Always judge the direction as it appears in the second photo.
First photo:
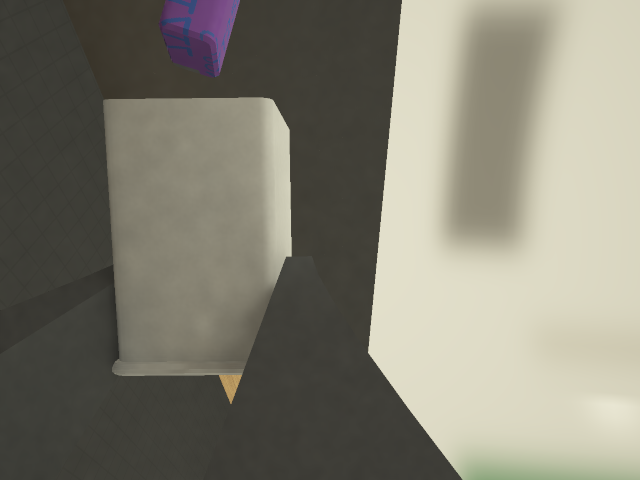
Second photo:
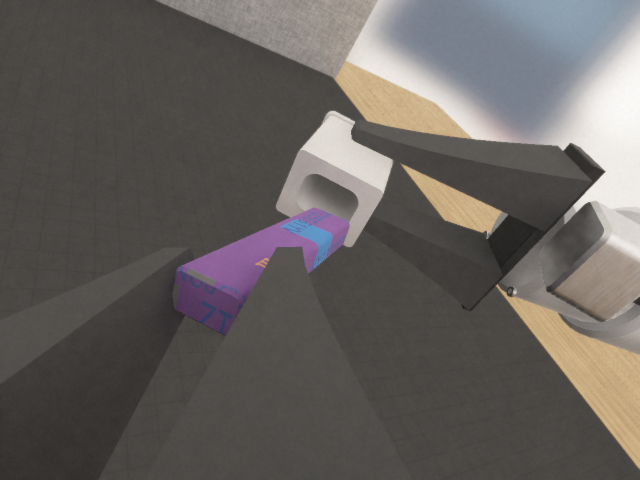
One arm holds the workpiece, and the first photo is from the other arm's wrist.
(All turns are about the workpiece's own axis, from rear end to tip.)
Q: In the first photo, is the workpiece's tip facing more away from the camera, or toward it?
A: Toward

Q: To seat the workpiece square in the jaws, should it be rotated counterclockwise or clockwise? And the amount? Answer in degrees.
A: Counterclockwise, 20°

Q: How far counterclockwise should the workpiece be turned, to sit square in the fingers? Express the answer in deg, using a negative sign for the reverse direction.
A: 20
